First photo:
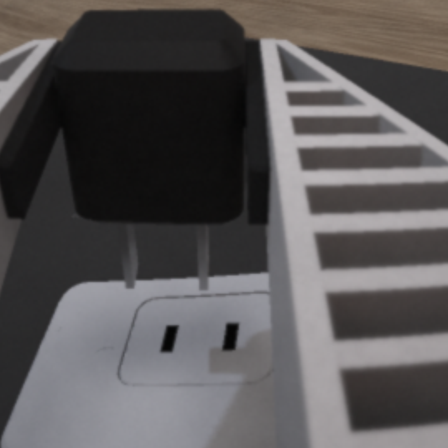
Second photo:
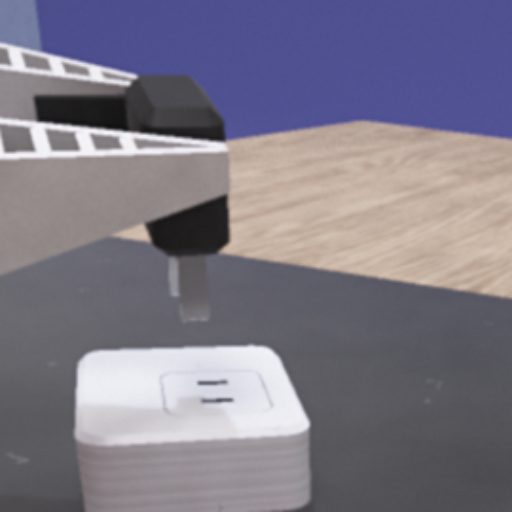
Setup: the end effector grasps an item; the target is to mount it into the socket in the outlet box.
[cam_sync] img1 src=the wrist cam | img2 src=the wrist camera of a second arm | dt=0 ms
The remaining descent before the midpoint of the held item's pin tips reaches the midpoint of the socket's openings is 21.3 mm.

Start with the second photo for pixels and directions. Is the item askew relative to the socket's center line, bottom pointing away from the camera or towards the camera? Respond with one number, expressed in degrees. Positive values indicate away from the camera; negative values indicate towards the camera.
12

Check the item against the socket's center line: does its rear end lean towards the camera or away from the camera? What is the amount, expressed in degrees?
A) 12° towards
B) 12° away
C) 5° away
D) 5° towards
A

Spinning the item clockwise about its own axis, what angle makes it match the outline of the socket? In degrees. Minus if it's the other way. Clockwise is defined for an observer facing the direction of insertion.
6

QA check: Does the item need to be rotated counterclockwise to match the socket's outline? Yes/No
No

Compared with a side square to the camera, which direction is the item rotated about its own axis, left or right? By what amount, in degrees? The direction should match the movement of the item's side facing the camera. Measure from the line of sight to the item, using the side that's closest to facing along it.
Right, 9°
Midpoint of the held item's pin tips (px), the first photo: [168, 278]
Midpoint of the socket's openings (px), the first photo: [199, 337]
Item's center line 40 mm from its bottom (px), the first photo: [153, 78]
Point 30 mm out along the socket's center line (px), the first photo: [160, 224]
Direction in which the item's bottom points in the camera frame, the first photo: [0.00, 0.90, 0.43]
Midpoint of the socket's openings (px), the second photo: [215, 391]
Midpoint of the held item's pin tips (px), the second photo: [189, 306]
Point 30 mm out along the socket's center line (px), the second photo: [207, 269]
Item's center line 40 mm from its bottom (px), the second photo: [175, 132]
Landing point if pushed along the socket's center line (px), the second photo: [196, 392]
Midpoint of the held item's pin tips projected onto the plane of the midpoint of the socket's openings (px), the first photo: [196, 354]

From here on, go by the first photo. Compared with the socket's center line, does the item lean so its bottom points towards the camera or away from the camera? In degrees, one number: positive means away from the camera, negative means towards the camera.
6

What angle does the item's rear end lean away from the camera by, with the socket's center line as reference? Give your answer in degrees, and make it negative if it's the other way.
-6
